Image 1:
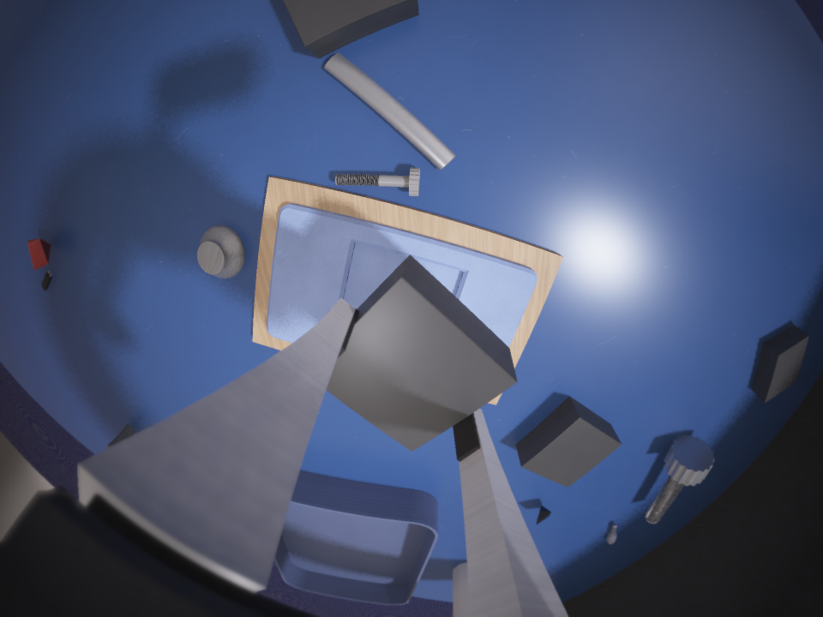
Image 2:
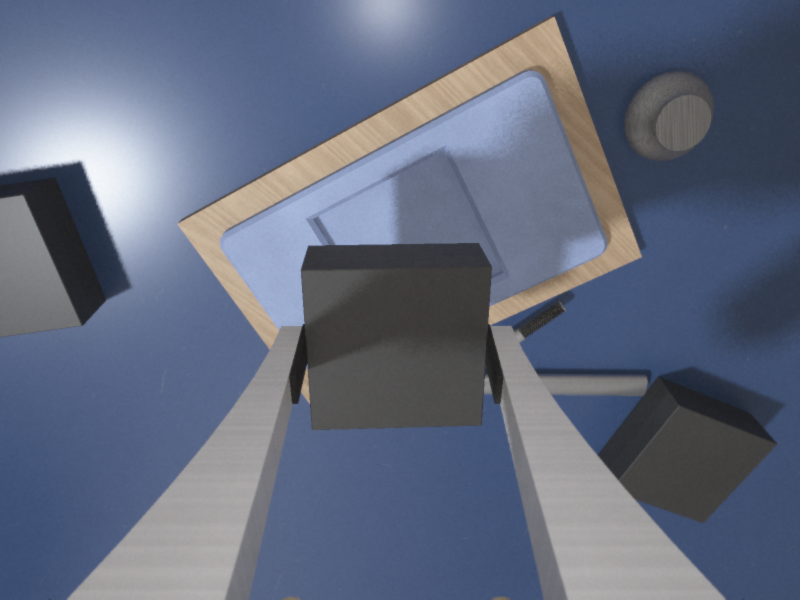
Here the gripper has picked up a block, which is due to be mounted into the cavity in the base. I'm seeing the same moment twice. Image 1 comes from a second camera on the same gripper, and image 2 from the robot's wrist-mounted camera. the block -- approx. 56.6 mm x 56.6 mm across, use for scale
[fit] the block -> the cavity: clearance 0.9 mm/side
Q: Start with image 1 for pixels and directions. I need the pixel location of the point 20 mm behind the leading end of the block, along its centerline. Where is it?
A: (408, 374)
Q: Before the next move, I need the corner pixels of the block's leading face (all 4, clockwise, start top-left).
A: (410, 254), (509, 347), (417, 415), (324, 343)
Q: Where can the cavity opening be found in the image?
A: (395, 308)
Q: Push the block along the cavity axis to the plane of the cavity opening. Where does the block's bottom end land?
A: (417, 305)
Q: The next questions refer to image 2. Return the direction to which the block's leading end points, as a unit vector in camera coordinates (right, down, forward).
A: [-0.04, -0.39, 0.92]
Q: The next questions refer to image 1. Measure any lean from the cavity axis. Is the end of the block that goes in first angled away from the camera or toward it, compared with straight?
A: toward
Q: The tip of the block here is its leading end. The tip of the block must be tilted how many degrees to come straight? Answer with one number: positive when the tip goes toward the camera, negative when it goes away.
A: -2.4°
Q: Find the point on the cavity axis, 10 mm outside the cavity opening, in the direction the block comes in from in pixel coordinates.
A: (393, 316)
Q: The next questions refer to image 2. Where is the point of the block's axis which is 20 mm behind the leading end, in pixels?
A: (396, 347)
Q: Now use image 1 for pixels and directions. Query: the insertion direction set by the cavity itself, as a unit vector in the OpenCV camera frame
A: [0.05, -0.41, 0.91]
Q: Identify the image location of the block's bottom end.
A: (414, 346)
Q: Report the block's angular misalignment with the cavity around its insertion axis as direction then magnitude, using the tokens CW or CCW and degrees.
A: CW 27.7
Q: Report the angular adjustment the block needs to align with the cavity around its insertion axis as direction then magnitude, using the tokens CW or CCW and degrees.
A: CCW 27.7
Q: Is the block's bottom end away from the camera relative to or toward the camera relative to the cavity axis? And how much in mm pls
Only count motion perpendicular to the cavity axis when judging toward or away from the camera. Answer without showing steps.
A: toward, 4 mm
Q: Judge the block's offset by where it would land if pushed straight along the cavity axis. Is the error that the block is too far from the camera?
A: No
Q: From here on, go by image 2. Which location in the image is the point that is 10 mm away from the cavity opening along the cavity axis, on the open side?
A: (411, 258)
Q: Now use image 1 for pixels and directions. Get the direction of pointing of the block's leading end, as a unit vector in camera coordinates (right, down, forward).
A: [0.11, -0.44, 0.89]
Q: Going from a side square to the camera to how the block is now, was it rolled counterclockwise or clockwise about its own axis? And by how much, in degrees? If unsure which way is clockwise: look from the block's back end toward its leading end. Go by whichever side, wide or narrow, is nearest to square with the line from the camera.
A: clockwise, 33.1 degrees
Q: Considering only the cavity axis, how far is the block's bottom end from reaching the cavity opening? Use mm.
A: 43 mm
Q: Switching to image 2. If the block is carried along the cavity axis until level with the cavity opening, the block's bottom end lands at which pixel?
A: (392, 270)
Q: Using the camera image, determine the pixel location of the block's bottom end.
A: (394, 321)
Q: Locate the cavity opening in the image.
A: (410, 248)
